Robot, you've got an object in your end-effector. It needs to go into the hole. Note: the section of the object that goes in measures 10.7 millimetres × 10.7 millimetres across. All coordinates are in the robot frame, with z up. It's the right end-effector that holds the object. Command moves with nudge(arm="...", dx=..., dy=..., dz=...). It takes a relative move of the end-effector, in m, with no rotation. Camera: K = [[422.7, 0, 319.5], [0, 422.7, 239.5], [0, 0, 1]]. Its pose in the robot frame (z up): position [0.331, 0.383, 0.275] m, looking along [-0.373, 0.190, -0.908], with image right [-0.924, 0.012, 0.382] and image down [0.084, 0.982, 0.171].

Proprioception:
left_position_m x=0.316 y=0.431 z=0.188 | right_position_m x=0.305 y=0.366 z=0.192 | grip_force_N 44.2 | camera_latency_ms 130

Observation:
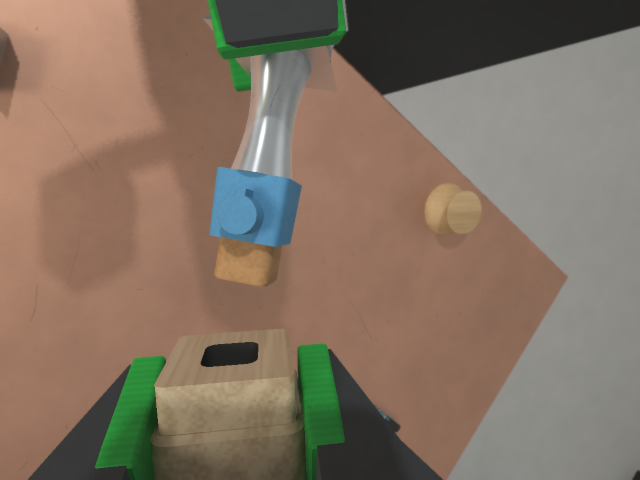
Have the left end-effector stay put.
nudge(arm="left", dx=0.000, dy=0.000, dz=0.000)
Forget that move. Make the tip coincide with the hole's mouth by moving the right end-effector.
nudge(arm="right", dx=0.004, dy=0.015, dz=0.000)
